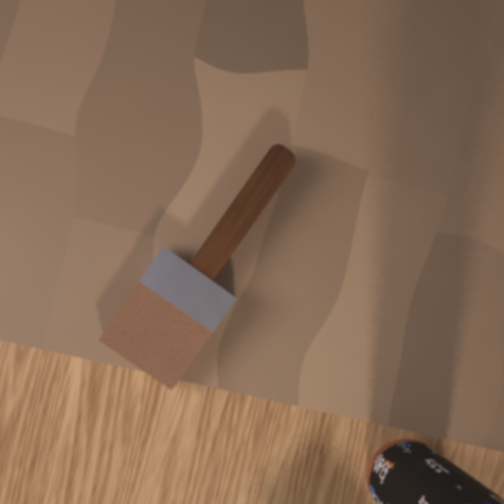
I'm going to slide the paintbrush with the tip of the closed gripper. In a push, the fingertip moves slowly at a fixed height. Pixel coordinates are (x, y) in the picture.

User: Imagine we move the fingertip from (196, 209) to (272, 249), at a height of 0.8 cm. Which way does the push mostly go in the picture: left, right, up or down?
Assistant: right

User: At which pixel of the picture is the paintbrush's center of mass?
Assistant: (194, 282)

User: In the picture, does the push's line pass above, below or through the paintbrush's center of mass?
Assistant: Above it

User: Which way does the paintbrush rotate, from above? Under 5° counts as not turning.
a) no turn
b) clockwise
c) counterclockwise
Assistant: b
